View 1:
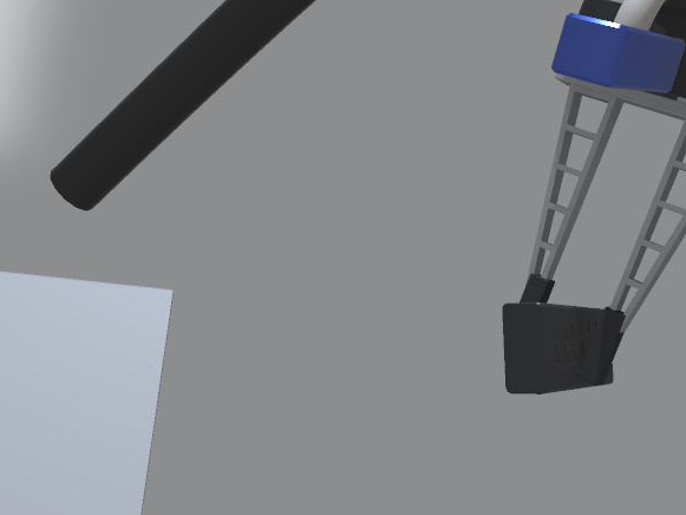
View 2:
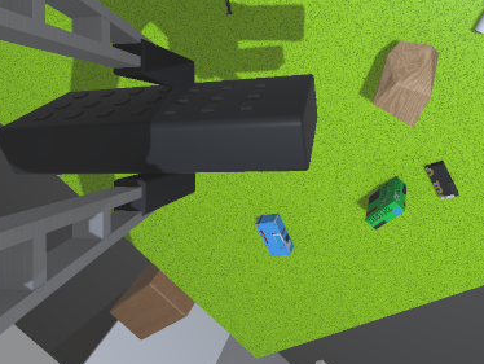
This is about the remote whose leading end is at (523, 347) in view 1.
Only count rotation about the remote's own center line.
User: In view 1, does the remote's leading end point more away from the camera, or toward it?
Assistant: Toward

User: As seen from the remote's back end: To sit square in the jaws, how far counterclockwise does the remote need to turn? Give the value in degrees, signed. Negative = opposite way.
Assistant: +26.3

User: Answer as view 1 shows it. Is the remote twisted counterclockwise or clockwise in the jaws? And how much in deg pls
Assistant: Counterclockwise, 26.3 degrees

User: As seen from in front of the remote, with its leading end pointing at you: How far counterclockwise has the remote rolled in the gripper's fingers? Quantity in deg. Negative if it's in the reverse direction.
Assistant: +26.3

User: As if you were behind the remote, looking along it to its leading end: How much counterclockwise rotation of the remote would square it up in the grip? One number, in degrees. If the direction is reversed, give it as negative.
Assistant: +26.3
